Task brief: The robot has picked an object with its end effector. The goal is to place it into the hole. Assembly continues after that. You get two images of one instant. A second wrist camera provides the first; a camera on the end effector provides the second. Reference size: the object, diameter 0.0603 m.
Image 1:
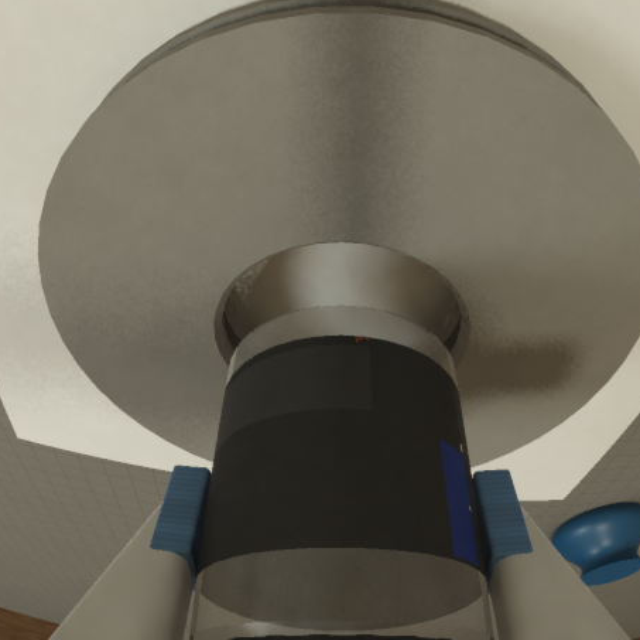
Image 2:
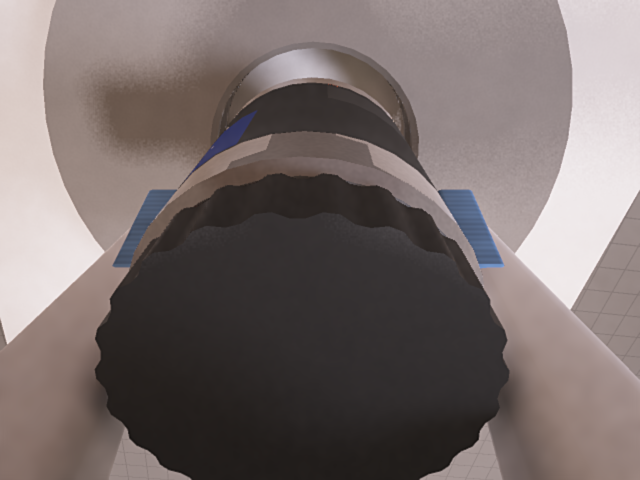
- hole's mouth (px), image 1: (341, 342)
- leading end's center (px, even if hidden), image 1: (341, 379)
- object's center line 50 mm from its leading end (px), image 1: (341, 554)
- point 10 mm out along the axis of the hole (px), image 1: (341, 369)
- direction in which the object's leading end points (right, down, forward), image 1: [-0.02, -0.59, 0.81]
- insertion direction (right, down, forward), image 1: [-0.02, -0.59, 0.81]
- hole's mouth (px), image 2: (314, 155)
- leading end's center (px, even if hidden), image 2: (313, 173)
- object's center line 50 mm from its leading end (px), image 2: (309, 254)
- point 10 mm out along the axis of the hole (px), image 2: (314, 164)
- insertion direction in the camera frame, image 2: [0.00, -0.48, 0.88]
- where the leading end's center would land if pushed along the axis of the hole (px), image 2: (314, 159)
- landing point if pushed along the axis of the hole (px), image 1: (342, 339)

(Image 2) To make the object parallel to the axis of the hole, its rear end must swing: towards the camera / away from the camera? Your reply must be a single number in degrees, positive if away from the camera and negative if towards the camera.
0.0

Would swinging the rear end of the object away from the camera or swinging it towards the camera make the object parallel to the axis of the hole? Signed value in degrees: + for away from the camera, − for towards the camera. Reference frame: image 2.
0.0

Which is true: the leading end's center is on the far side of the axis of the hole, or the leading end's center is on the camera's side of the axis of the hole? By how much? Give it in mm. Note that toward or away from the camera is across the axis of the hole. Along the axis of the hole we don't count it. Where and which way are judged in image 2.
far side, 1 mm
